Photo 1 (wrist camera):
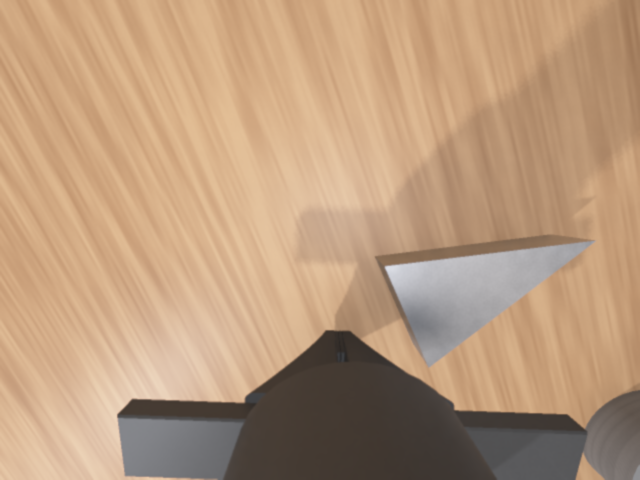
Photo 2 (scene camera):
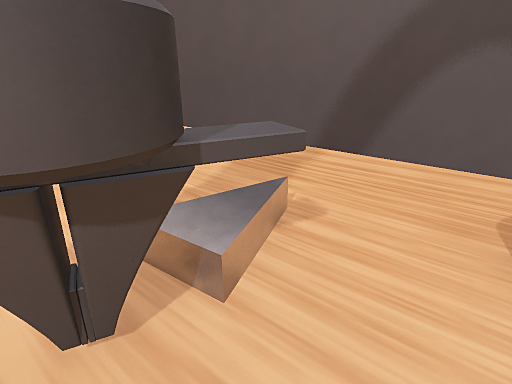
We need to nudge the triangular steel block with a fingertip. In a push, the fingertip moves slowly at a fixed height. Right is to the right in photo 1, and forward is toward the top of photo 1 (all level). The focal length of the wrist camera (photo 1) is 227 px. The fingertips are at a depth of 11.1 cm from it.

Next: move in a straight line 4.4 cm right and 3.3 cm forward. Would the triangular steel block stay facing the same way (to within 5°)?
No.

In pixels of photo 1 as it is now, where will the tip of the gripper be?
(433, 278)

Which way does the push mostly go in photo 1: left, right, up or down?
right

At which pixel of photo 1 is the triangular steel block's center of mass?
(455, 286)
